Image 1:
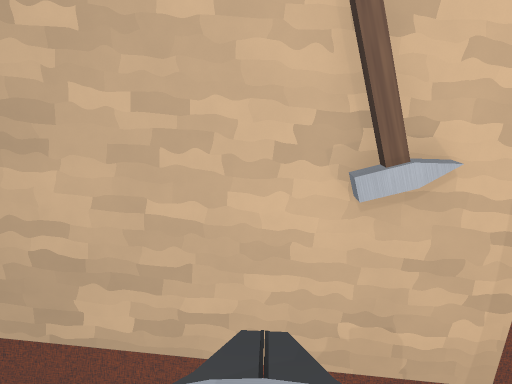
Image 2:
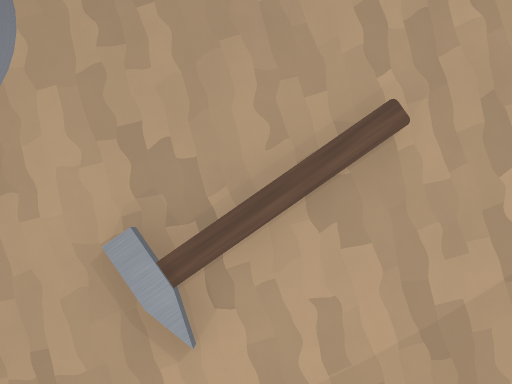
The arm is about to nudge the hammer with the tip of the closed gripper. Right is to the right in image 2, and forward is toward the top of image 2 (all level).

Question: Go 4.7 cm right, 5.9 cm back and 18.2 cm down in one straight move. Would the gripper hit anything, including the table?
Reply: No.
